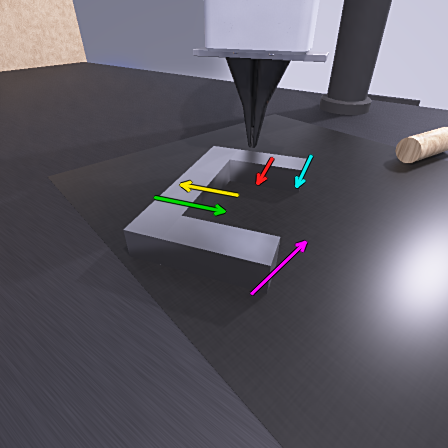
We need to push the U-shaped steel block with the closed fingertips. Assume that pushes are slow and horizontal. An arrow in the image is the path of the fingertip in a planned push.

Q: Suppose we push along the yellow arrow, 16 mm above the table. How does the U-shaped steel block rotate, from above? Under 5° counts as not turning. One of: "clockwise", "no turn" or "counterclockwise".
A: no turn
